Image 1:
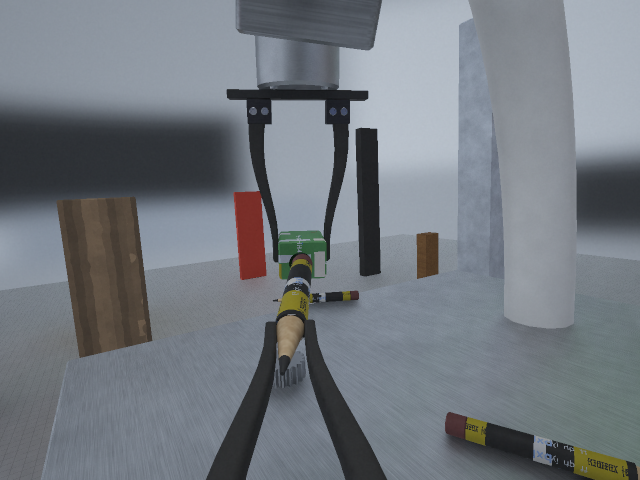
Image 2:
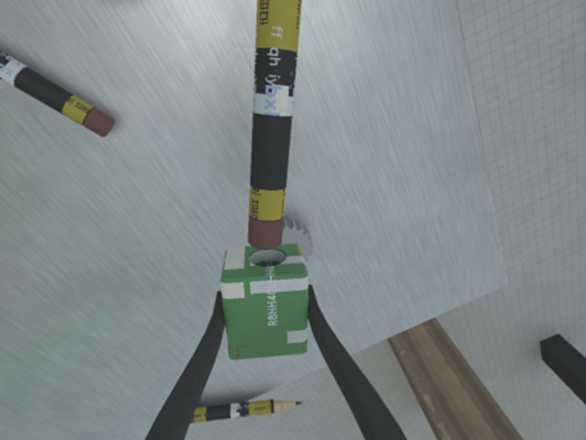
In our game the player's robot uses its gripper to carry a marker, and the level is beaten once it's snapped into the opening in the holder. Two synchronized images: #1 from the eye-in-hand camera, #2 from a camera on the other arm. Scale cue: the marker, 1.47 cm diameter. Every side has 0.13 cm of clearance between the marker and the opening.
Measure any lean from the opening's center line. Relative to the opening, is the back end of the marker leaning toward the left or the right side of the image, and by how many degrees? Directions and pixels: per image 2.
Toward the right side, 6 degrees

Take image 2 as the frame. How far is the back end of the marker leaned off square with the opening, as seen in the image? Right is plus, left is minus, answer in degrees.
6°

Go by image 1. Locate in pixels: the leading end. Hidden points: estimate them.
(302, 263)

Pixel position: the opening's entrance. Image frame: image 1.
(300, 263)

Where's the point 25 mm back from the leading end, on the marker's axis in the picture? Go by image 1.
(300, 274)

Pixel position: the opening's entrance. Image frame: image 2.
(267, 256)

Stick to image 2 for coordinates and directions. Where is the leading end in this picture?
(264, 243)

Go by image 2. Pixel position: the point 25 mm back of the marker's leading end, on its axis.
(268, 187)

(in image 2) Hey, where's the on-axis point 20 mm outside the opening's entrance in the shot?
(265, 215)

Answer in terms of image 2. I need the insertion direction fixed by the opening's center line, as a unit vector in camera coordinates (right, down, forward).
[0.01, 0.92, 0.39]

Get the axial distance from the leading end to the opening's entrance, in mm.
8.0 mm

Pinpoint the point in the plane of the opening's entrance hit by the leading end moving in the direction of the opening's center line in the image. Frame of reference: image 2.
(265, 259)

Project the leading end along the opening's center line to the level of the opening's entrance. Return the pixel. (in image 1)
(301, 260)
